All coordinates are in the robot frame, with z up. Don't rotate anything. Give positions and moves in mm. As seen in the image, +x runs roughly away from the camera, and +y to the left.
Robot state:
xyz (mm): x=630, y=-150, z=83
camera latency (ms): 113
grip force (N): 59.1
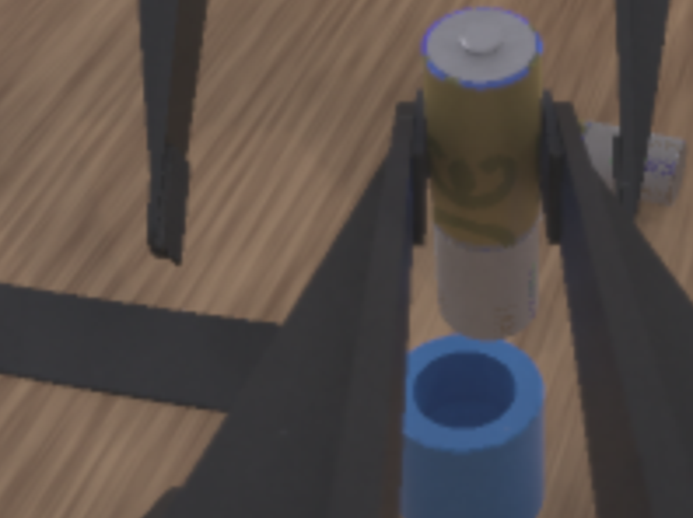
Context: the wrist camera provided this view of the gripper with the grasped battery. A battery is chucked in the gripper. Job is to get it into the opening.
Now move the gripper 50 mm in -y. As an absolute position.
x=630, y=-200, z=83

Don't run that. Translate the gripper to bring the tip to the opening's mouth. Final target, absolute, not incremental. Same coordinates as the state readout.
x=633, y=-145, z=59

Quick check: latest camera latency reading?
113 ms
